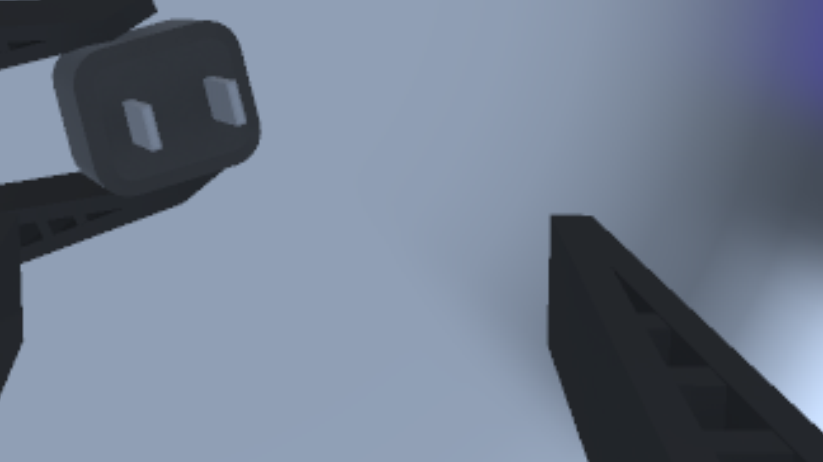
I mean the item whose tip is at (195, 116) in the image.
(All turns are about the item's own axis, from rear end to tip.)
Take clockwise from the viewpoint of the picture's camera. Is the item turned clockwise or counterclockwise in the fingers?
Clockwise
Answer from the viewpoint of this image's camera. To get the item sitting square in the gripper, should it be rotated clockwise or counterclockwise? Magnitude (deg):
Counterclockwise, 10 degrees
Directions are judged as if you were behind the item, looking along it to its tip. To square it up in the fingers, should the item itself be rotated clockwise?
Yes
